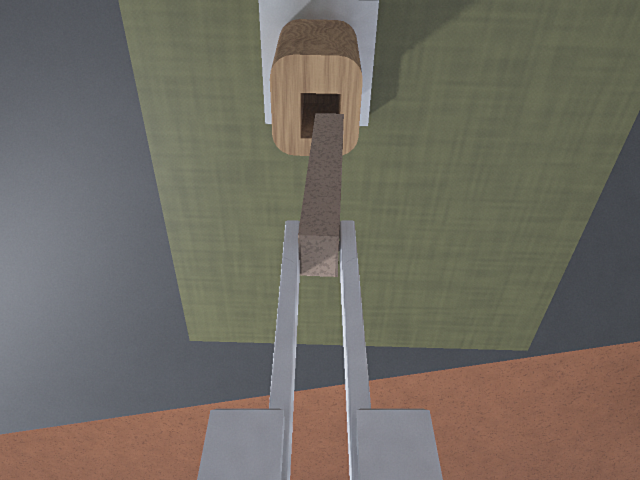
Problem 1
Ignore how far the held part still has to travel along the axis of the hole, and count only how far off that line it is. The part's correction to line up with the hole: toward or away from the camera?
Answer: Away

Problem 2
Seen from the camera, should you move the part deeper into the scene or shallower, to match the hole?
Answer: Deeper

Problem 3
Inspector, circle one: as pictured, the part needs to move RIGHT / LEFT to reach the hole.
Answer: Left

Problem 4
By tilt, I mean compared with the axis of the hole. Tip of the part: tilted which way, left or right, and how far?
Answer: 2° to the right
